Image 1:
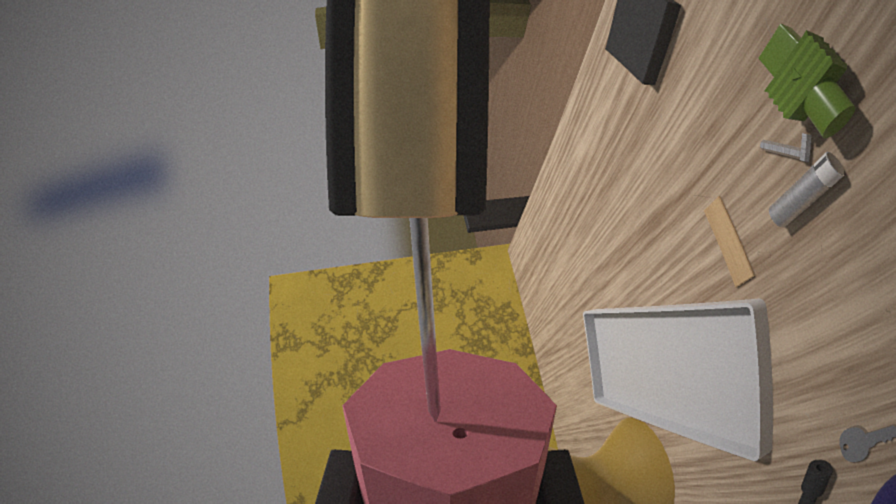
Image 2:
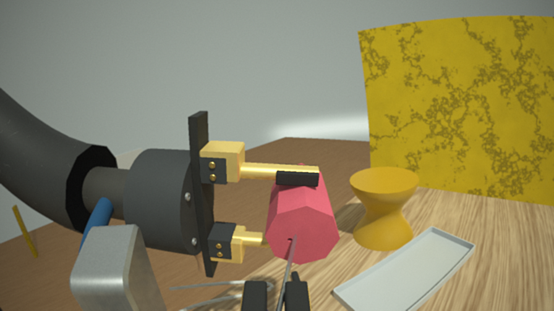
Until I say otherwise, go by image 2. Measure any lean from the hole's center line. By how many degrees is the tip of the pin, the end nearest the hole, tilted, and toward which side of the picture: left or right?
8° to the right

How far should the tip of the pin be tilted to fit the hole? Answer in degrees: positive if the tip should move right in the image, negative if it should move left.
-8°

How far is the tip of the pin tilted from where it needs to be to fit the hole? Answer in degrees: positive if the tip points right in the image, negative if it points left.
+8°

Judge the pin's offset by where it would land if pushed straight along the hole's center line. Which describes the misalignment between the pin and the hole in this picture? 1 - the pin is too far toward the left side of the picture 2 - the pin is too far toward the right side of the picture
2

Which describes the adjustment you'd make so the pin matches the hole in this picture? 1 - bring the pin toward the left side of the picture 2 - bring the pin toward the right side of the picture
1

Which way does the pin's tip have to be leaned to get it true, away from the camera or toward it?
Toward

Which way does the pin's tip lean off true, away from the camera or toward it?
Away

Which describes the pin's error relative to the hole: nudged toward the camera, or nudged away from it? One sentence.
It's nudged toward the camera.

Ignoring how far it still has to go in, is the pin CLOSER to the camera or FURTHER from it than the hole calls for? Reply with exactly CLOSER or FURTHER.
CLOSER
